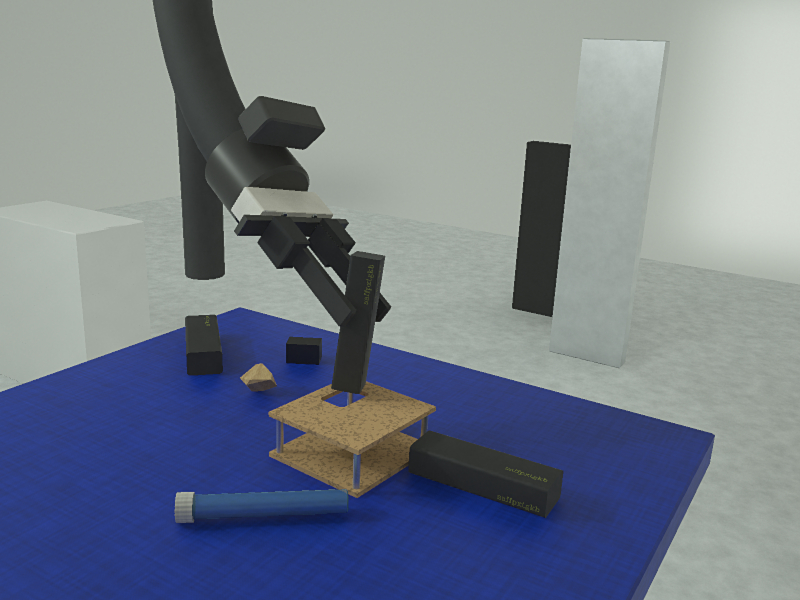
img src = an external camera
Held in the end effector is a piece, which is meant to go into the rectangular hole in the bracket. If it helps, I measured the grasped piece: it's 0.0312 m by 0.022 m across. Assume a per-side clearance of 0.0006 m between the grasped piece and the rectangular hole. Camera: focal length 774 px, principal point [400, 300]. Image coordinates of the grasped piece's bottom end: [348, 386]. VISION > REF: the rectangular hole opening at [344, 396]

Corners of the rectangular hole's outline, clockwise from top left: [318, 398], [347, 385], [370, 394], [342, 408]
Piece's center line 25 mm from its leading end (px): [353, 354]
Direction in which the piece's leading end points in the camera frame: [-0.16, 0.97, 0.18]
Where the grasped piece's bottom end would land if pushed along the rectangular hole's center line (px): [348, 391]
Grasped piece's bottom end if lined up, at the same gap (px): [345, 391]
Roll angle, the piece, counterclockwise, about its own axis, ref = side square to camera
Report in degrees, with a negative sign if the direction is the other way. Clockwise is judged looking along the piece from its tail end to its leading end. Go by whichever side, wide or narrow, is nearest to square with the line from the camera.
-8
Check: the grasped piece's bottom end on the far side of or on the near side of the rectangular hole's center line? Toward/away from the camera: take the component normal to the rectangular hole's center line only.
Far side
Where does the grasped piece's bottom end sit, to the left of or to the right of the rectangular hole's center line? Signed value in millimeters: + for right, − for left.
2.6
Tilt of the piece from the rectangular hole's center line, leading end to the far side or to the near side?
Near side
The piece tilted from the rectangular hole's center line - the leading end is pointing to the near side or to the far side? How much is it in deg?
7° to the near side
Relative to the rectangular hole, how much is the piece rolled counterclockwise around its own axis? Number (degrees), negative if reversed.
30
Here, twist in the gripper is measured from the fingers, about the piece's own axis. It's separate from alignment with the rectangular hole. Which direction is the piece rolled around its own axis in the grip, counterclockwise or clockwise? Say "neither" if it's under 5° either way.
Counterclockwise
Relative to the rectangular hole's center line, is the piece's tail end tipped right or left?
Right
